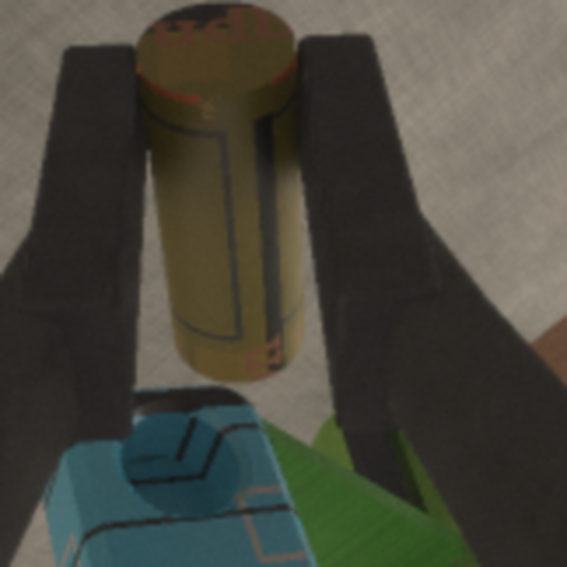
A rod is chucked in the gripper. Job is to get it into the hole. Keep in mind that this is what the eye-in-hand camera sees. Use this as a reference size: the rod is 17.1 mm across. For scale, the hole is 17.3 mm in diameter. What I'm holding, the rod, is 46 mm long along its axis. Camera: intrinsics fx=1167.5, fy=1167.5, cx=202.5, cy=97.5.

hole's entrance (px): x=183, y=457
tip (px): x=239, y=330
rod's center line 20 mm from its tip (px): x=229, y=220
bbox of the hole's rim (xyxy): [123, 406, 243, 512]
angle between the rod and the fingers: 83.5°
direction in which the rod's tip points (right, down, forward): [0.07, 0.78, 0.62]
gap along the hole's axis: 23.4 mm
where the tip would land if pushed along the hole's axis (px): x=192, y=442
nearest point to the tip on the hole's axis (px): x=230, y=345
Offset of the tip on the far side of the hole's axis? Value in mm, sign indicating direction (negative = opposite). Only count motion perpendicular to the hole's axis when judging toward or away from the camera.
3.0
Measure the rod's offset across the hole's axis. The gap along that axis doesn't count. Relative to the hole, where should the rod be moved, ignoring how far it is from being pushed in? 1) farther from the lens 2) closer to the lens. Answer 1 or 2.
2
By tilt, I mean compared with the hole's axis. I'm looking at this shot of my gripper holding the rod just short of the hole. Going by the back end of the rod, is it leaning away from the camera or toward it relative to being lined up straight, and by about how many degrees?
Toward the camera, 9.4°
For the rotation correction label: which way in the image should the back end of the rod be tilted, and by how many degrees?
Right, 17.6°
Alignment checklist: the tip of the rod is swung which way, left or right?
right
